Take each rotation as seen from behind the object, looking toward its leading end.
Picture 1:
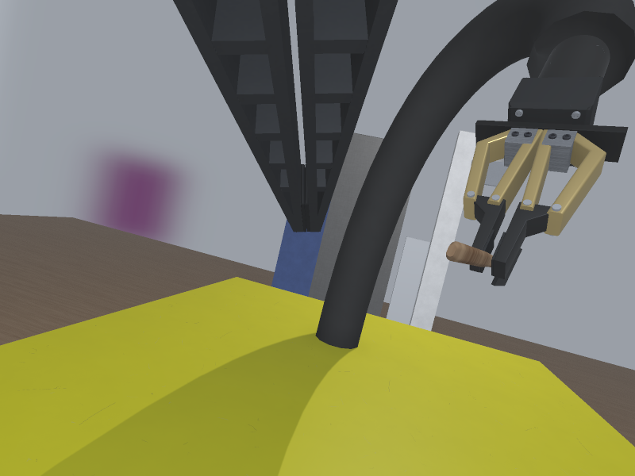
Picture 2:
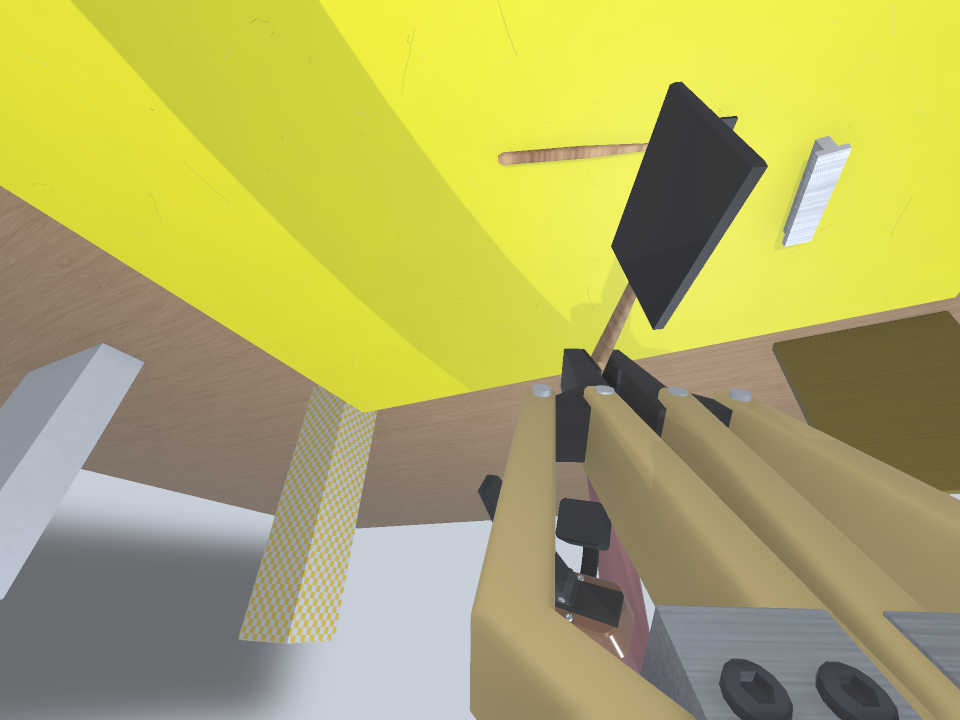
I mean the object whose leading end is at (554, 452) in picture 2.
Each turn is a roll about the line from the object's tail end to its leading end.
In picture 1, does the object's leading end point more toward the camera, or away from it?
Toward
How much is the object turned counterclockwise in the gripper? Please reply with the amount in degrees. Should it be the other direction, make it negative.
+9
